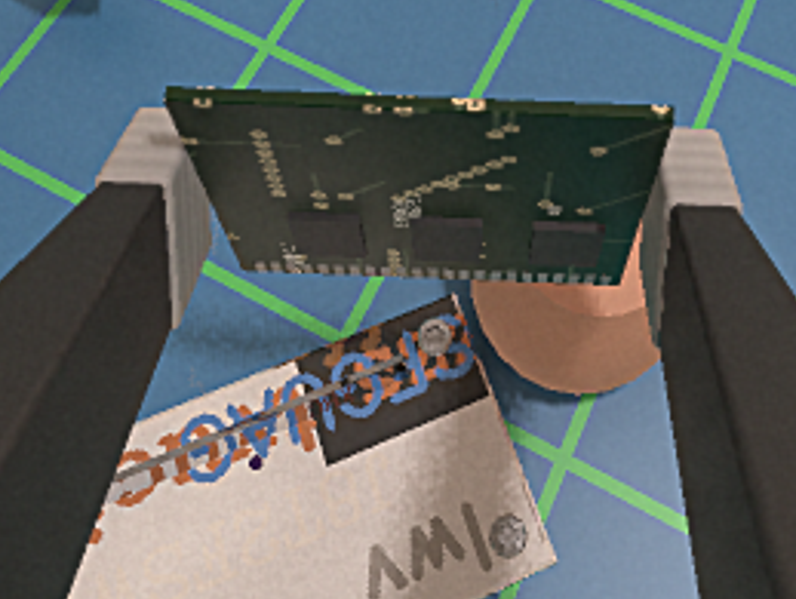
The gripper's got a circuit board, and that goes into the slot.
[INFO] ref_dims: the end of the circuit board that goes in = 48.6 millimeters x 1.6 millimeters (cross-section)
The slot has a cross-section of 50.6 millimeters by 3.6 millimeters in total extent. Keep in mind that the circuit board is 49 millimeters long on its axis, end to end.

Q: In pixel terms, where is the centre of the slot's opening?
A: (247, 431)

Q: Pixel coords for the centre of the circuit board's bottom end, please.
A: (431, 272)

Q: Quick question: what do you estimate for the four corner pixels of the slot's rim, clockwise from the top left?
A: (74, 490), (403, 353), (410, 375), (79, 516)

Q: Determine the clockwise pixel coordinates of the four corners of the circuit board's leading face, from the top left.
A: (248, 259), (614, 273), (615, 286), (246, 271)

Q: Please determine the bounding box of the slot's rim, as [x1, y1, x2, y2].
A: [74, 353, 410, 516]

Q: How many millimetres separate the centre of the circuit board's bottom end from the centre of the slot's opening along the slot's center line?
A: Can't tell exactly when looking along the axis: about 32 to 52 mm. A side view would settle it.

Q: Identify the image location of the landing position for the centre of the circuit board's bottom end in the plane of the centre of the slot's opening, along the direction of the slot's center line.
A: (430, 343)

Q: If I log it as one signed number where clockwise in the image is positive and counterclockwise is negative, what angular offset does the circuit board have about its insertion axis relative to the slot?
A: 24°

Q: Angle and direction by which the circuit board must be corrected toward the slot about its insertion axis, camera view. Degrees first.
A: 24° counterclockwise

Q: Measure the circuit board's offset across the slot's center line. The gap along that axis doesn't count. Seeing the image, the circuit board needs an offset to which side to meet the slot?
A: The left

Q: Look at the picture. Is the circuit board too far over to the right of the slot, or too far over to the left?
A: right

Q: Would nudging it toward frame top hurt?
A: Yes

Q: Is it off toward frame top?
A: Yes

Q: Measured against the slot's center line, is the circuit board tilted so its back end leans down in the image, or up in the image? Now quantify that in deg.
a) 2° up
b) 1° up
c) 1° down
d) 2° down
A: a

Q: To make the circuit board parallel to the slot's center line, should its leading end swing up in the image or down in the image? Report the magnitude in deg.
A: 2° up
